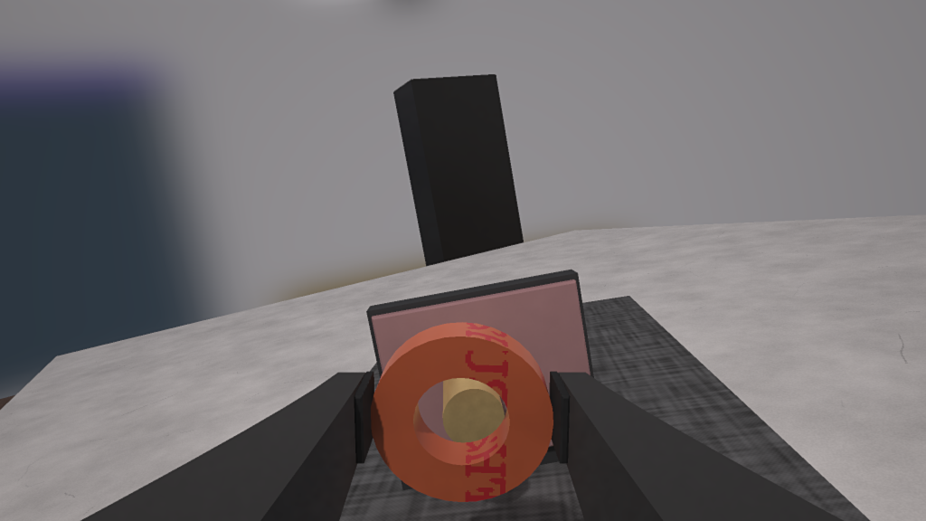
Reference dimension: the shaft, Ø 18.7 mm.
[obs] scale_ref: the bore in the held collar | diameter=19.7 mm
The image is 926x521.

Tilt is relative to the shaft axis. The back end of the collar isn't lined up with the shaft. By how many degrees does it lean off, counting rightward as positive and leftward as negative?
-4°
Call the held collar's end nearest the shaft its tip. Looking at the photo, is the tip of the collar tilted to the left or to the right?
To the right.
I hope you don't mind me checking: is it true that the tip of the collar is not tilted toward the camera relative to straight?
No
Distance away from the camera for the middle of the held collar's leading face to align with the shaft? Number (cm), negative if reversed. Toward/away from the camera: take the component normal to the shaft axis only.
2.18
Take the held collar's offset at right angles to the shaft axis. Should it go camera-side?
No.
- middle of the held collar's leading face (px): [462, 402]
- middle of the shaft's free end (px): [473, 418]
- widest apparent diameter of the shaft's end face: 62 px
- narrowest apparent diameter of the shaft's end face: 59 px
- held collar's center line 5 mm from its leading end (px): [461, 414]
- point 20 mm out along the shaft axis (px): [477, 449]
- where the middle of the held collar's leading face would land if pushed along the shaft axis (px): [458, 349]
